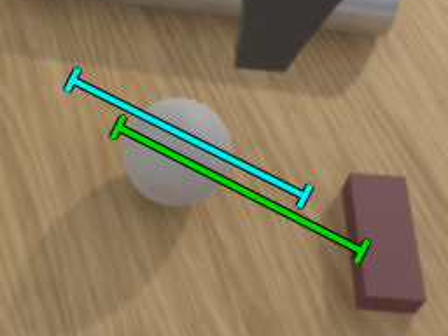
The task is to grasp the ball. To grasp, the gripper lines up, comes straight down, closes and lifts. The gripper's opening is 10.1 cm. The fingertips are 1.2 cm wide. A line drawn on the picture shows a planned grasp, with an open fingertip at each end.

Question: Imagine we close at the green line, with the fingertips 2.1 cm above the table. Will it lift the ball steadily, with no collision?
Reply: Yes.
